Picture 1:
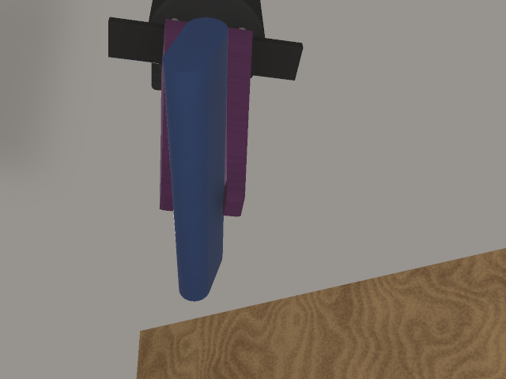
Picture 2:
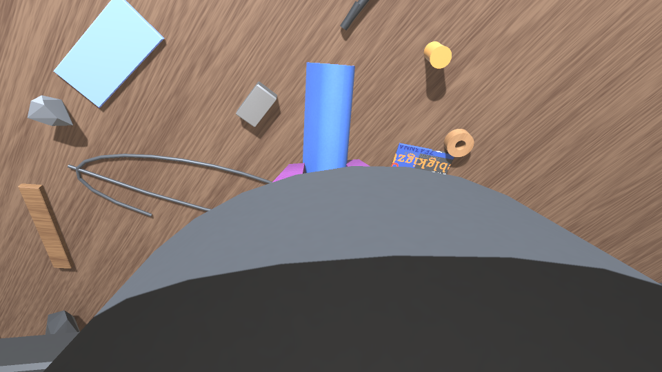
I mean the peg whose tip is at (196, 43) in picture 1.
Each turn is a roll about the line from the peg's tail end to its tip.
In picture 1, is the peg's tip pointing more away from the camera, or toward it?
toward
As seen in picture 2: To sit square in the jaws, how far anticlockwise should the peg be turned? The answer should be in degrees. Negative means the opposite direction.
-18
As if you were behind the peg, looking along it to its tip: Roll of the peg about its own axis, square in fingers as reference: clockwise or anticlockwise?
anticlockwise
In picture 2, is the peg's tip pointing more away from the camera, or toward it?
away
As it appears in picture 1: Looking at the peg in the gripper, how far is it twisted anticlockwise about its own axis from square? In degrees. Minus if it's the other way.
-18
